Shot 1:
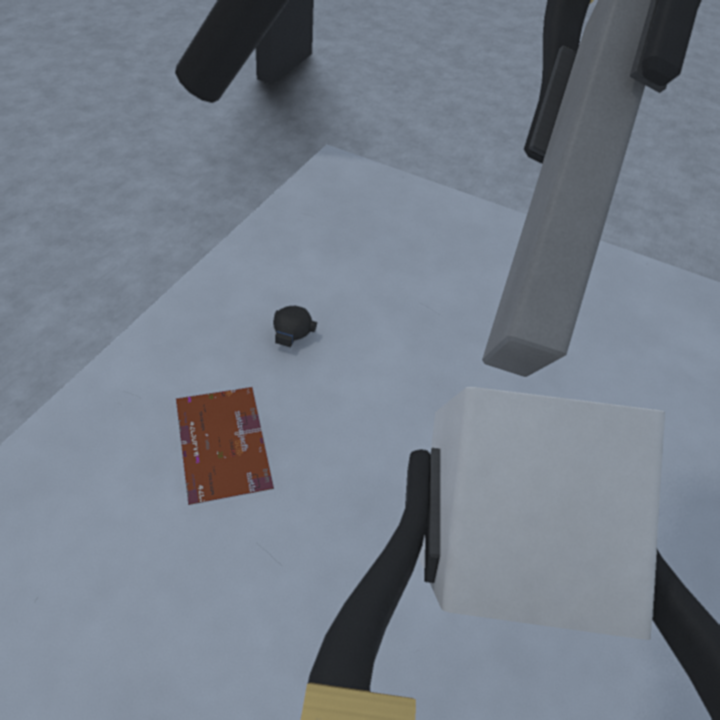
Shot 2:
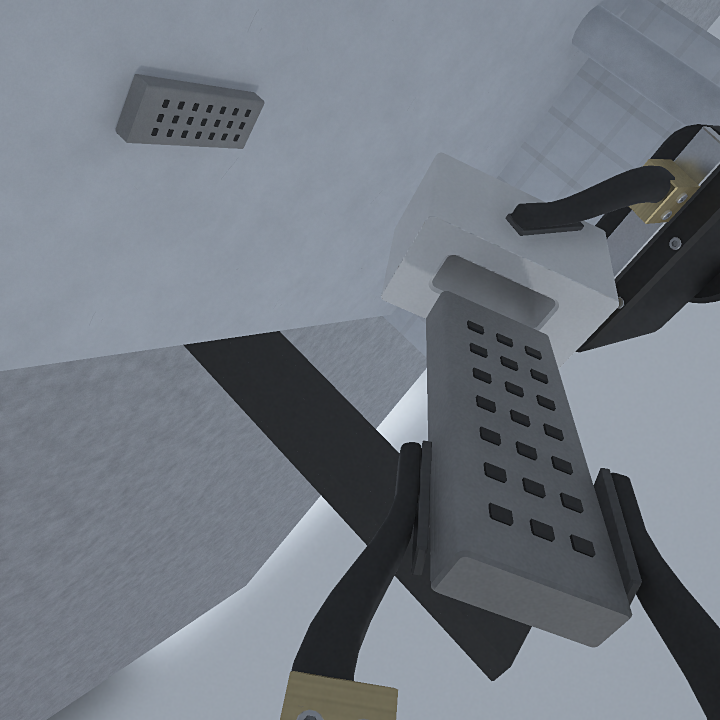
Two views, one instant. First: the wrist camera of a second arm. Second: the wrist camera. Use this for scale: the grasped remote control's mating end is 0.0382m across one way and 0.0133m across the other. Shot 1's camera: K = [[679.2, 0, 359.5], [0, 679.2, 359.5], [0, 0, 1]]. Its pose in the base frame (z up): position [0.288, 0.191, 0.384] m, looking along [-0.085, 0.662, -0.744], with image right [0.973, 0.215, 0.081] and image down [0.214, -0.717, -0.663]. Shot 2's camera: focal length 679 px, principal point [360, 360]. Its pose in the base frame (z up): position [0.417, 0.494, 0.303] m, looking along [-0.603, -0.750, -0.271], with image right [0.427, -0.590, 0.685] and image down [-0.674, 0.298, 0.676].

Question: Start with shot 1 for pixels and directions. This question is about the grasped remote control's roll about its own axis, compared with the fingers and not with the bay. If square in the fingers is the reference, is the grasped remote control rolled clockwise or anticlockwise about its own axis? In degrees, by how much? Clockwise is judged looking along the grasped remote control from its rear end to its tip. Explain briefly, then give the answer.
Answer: Across its tip, its midline runs from [495, 353] to [542, 368]
Square in the fingers, that would run from [497, 352] to [539, 368]
So it's rolled about 18° clockwise
Answer: 18° clockwise
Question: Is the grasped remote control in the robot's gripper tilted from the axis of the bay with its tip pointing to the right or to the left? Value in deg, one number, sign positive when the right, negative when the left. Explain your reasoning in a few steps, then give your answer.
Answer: Tip at [518, 360]
50 mm back along its center line: [575, 171]
If it were straight, that would be at [537, 164]
The difference has a component of 39.0 px to the right
At about 4.16 px/mm, that's 39.0 / 4.16 = 9.4 mm
Its rear end leans asin(9.4 / 50) = 11° that way, so its tip points to the left
Answer: -11
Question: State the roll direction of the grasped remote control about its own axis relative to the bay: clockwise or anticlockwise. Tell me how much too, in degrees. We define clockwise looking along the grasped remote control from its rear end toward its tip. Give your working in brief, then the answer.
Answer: Across its tip, its midline runs from [495, 353] to [542, 368]
Matched to the bay, that would run from [495, 353] to [542, 368]
So it's rolled about 0°
Answer: 0°
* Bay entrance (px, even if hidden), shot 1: [530, 413]
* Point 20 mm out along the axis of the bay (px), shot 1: [538, 330]
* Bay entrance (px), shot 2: [493, 295]
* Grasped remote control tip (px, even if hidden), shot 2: [487, 328]
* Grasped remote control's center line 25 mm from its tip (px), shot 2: [494, 373]
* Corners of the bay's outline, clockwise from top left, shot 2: [450, 254], [558, 303], [533, 332], [429, 286]
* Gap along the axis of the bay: 12.1 mm
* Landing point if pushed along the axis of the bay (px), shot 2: [487, 304]
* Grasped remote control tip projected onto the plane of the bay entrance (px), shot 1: [513, 410]
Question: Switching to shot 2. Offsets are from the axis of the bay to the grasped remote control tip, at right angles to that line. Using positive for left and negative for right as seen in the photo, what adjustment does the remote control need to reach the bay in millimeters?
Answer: -1.8 mm
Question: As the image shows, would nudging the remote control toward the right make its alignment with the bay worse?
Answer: No
